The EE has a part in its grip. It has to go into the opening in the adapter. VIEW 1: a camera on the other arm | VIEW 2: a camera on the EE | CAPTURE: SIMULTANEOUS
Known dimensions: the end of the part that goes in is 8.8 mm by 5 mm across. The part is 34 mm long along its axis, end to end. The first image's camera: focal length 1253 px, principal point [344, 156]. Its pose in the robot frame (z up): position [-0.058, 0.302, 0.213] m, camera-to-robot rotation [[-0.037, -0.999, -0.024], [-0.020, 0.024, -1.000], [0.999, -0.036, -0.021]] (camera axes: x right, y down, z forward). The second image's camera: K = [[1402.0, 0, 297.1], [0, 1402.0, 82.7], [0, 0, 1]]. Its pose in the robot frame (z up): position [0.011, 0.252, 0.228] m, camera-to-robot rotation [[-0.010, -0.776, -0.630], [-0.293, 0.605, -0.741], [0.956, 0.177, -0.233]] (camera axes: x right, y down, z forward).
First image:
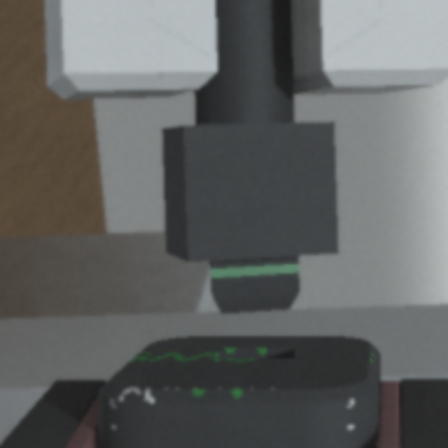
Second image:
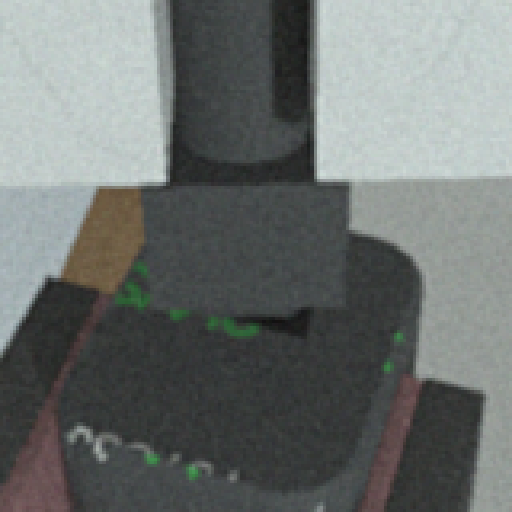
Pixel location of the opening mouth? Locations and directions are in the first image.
[256, 353]
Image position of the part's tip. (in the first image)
[251, 309]
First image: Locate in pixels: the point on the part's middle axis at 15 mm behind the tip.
[246, 159]
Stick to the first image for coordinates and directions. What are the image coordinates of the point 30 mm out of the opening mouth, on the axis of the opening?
[253, 62]
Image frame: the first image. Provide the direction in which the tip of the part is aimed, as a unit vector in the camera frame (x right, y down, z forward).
[0.03, 1.00, 0.01]
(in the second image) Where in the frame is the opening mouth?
[265, 303]
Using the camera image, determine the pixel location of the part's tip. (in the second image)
[249, 297]
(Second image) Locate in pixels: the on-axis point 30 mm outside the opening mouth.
[266, 29]
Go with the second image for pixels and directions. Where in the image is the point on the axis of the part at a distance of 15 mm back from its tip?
[244, 161]
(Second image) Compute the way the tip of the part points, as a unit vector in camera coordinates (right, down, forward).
[0.00, 0.79, 0.62]
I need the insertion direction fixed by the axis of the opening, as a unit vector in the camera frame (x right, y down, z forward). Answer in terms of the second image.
[-0.02, 0.77, 0.64]
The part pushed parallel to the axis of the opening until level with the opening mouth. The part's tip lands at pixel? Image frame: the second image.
[249, 339]
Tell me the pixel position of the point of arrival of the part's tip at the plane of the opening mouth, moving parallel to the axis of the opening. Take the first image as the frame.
[252, 361]
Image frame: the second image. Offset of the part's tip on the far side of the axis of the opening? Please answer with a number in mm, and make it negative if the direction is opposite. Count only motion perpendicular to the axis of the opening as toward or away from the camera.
-4.0
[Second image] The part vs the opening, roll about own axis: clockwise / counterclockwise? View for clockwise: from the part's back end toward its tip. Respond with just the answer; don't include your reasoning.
Counterclockwise
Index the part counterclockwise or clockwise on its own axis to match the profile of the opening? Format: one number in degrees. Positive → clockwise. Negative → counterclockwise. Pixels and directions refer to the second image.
20
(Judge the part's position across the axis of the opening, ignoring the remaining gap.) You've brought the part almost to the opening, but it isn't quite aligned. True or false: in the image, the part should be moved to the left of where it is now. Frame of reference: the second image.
False
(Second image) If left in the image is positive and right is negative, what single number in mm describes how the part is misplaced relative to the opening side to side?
+1.4 mm
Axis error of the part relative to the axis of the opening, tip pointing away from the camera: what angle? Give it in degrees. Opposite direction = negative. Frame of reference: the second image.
-1
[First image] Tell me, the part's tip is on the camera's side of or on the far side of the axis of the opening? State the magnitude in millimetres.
4.2 mm to the camera's side
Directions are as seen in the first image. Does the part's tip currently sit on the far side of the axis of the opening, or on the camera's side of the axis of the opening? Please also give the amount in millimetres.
4.2 mm to the camera's side
